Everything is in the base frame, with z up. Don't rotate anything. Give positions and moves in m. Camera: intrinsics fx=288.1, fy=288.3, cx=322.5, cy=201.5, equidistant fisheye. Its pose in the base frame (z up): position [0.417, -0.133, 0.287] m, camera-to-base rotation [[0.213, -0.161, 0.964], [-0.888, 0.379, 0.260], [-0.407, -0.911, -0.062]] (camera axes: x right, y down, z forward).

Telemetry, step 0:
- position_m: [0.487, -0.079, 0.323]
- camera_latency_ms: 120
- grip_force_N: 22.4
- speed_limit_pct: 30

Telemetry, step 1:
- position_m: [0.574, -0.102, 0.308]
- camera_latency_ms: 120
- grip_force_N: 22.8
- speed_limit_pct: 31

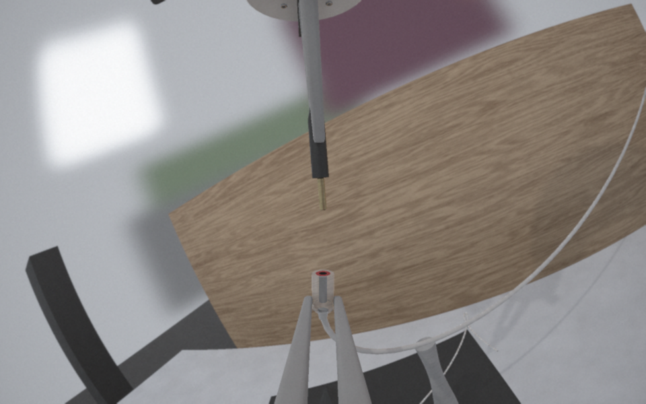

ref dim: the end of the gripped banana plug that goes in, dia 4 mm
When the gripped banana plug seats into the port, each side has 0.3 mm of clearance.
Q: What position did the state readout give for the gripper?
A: [0.574, -0.102, 0.308]
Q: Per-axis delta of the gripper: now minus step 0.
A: [0.087, -0.023, -0.015]
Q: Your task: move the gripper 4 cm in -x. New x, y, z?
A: [0.534, -0.102, 0.308]
